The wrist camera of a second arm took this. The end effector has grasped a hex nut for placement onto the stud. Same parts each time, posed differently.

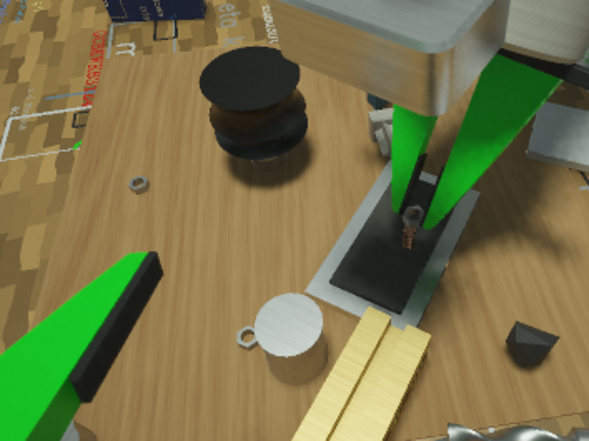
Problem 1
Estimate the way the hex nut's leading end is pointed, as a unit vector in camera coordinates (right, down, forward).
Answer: [-0.03, 0.60, 0.80]
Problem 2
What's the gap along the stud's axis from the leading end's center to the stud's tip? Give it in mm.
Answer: 7.9 mm

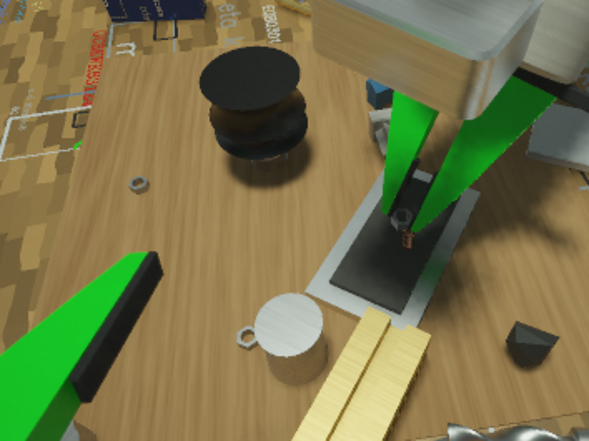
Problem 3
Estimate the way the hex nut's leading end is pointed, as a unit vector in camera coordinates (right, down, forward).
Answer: [-0.04, 0.59, 0.81]
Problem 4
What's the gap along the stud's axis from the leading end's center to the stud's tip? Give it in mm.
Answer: 1.2 mm

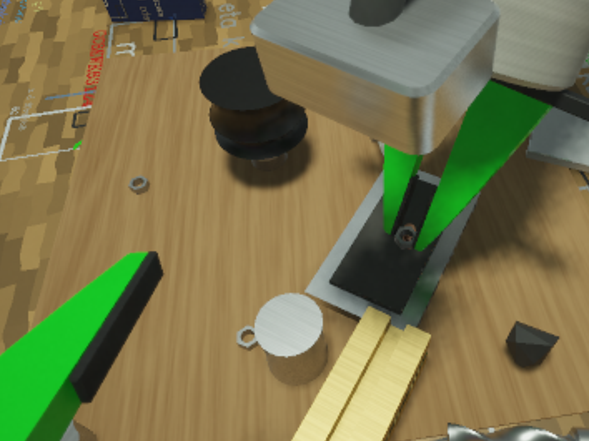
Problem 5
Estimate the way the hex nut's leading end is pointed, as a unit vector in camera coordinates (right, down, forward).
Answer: [0.00, 0.58, 0.81]
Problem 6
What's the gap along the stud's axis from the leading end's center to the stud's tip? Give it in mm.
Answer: 2.1 mm
